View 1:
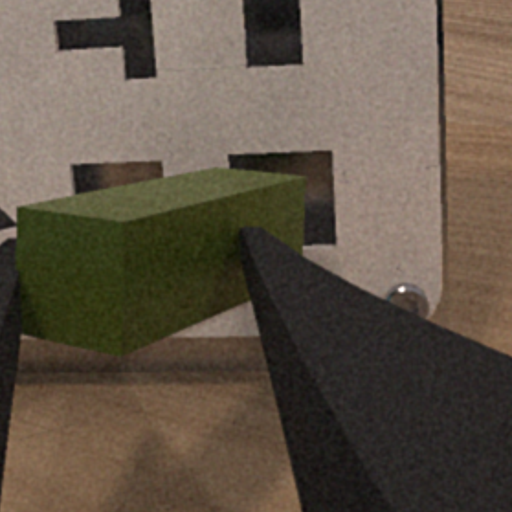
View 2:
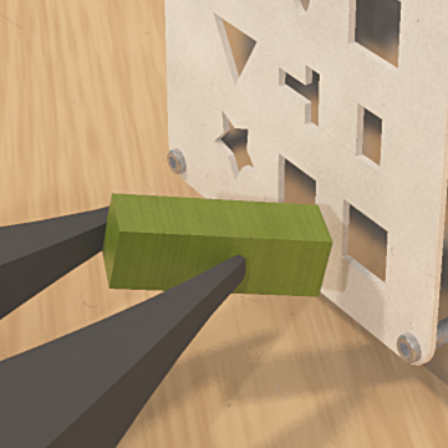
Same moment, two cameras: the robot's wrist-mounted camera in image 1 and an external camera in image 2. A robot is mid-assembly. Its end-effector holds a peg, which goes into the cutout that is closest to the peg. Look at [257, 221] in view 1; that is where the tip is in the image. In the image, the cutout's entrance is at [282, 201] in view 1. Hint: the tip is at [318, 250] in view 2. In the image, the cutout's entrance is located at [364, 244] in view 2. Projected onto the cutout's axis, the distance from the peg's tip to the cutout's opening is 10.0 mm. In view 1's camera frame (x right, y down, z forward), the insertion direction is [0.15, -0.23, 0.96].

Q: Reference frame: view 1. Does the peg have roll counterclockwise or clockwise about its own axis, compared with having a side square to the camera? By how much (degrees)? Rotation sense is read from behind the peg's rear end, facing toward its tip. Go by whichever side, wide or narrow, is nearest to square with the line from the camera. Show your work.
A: Across its tip, its midline runs from [256, 270] to [259, 171]
Square to the camera, that would run from [273, 269] to [242, 173]
So it's rolled about 22° clockwise
Final answer: Clockwise, 22°
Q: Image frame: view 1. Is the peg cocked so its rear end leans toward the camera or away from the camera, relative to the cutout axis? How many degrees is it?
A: Toward, 8°
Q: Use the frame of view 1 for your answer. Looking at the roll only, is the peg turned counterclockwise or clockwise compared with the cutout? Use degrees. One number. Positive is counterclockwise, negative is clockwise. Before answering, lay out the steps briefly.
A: Across its tip, its midline runs from [256, 270] to [259, 171]
Matched to the cutout, that would run from [258, 271] to [257, 171]
So it's rolled about 3° clockwise
Final answer: -3
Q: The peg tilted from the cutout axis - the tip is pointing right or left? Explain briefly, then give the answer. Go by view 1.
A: Tip at [257, 221]
30 mm back along its center line: [144, 256]
If it were straight, that would be at [247, 309]
The difference has a component of 108.7 px left
At about 8.54 px/mm, that's 108.7 / 8.54 = 12.7 mm
Its rear end leans asin(12.7 / 30) = 25° that way, so its tip points right
Final answer: Right
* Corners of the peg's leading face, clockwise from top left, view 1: [215, 167], [305, 176], [302, 278], [212, 263]
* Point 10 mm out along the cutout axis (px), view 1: [281, 224]
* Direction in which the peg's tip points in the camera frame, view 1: [0.54, -0.04, 0.84]
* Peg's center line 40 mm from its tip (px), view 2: [135, 241]
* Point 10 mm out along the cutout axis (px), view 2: [327, 260]
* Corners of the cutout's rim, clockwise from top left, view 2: [343, 198], [388, 231], [384, 290], [341, 256]
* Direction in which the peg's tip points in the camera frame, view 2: [0.95, 0.08, 0.32]
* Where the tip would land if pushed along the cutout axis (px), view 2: [354, 235]
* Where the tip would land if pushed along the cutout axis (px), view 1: [260, 198]
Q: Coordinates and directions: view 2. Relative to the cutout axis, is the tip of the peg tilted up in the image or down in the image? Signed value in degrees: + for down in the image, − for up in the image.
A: 24
